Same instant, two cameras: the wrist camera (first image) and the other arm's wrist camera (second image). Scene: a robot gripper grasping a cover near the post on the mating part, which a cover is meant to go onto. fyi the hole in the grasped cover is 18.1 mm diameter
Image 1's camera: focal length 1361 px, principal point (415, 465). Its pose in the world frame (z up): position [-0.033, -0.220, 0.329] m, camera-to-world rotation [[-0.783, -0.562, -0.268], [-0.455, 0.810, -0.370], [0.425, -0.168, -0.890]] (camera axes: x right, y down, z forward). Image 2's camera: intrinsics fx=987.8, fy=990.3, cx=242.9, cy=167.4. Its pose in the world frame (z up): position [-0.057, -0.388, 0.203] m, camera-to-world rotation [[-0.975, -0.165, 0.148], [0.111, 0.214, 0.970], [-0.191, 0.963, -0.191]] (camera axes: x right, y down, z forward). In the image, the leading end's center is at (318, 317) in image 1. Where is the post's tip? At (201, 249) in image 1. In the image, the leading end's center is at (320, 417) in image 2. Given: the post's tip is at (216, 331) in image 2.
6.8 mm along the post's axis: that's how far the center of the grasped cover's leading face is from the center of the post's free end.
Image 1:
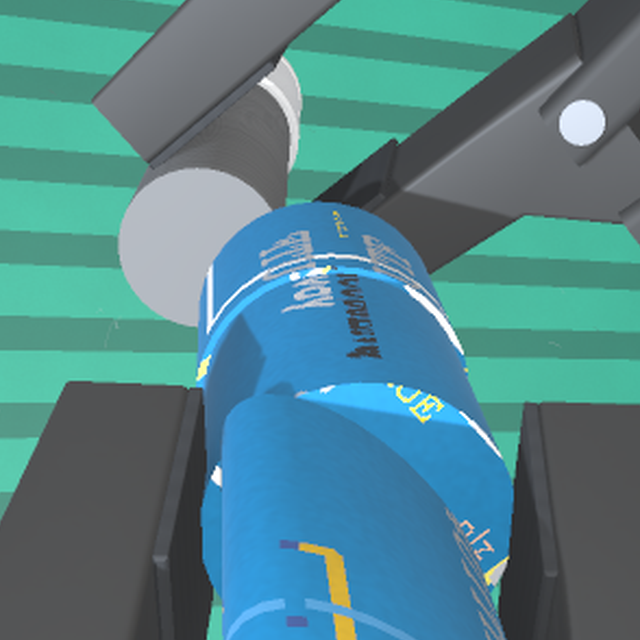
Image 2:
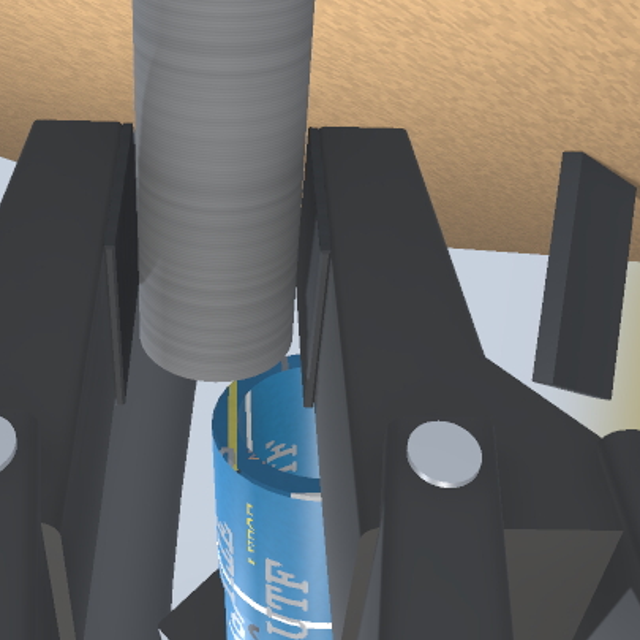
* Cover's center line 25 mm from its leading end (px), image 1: (338, 418)
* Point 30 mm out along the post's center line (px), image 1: (175, 349)
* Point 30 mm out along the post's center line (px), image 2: (212, 527)
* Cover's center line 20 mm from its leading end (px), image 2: (319, 552)
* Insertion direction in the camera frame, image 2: [0.03, -0.88, -0.47]
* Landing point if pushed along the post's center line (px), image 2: (325, 368)
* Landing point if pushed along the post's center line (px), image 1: (317, 296)
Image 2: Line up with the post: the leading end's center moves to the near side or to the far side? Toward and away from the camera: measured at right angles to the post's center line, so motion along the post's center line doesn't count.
Far side
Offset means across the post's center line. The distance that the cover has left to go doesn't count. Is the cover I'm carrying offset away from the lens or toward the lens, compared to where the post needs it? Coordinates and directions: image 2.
It's offset toward the lens.
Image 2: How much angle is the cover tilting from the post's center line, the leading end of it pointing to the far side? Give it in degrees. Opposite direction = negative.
2
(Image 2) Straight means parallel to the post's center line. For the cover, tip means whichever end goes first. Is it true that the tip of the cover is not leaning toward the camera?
Yes
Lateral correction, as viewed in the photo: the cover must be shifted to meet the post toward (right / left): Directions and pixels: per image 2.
Left
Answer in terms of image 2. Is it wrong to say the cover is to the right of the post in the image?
No
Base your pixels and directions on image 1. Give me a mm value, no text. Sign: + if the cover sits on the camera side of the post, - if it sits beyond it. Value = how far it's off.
-3.4
